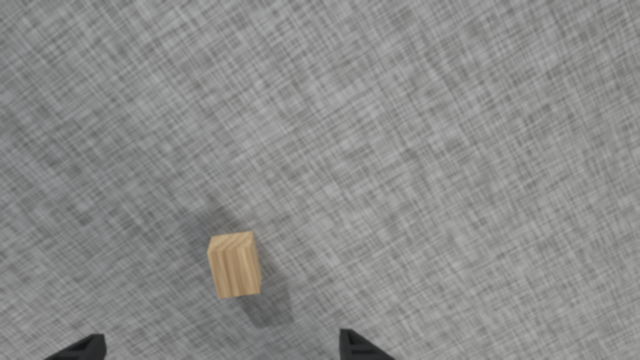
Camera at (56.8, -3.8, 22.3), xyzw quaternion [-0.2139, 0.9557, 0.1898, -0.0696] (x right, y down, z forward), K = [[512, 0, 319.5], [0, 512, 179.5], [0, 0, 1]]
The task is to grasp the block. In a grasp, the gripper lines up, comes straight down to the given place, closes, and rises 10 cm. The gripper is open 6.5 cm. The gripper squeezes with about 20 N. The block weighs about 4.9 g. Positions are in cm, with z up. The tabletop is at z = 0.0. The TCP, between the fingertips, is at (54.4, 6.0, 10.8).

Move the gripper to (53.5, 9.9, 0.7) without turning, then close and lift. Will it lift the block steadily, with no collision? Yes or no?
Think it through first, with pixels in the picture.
Open fingertips: (168, 265) and (302, 264)
Their height above the table: 0.7 cm
Way in: clear.
The fingers overlap it by 0.8 cm from their tips.
Width at the pads: 2.1 cm
Once gripped, the pads press on it about 5° from head-on.
Weight: about 4.9 g
Center of mass: (235, 264), 0.0 cm horizontally from the middle of where it's gripped
The pads can hold that.
Answer: Yes

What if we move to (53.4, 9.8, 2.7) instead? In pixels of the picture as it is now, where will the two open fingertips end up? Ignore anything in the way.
(160, 289) and (304, 287)
